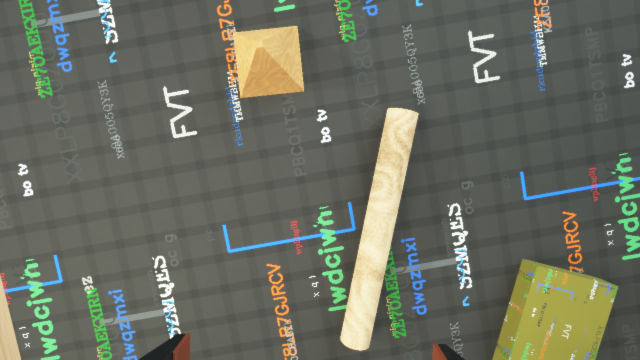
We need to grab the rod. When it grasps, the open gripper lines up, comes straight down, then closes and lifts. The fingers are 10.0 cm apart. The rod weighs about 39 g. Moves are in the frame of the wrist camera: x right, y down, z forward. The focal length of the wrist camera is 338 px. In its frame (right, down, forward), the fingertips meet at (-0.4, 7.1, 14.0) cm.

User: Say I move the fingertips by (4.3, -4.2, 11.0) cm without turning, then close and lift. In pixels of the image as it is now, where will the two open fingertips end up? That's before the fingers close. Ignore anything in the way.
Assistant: (306, 216) and (441, 222)

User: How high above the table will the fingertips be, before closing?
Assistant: 0.7 cm

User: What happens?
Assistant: It's held firmly, and lifts cleanly.
